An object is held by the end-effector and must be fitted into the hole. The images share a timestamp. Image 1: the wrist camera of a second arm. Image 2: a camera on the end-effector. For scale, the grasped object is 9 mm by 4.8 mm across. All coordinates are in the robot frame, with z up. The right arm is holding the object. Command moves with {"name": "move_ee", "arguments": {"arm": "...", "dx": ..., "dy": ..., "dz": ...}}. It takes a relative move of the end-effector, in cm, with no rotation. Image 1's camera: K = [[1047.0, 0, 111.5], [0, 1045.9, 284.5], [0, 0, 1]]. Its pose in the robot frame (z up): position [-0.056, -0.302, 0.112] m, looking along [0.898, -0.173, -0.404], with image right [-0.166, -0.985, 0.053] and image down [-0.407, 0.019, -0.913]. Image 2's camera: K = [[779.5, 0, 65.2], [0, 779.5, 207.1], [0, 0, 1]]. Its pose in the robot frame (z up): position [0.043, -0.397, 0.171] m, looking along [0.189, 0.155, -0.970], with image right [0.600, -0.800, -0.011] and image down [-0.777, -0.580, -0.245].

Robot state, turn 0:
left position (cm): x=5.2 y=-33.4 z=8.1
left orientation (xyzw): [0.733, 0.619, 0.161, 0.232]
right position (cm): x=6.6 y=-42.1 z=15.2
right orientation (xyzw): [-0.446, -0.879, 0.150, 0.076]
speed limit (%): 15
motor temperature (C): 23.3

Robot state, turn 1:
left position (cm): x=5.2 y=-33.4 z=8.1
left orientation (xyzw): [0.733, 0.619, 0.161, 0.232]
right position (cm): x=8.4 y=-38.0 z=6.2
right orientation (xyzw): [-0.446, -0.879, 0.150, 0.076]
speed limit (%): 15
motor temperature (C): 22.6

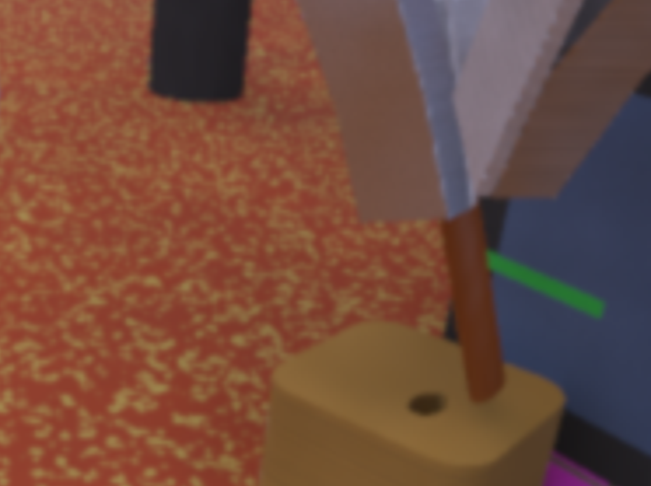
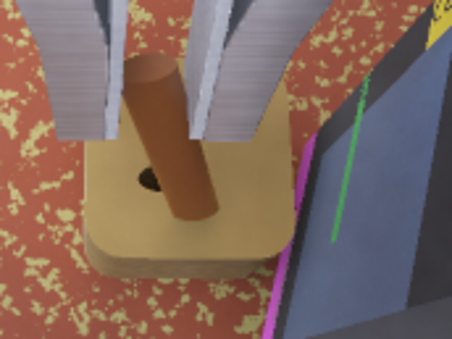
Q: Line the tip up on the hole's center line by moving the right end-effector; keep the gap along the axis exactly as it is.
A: {"name": "move_ee", "arguments": {"arm": "right", "dx": 0.3, "dy": 0.8, "dz": 0.0}}
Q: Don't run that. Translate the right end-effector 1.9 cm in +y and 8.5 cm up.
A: {"name": "move_ee", "arguments": {"arm": "right", "dx": 0.0, "dy": 1.9, "dz": 8.5}}
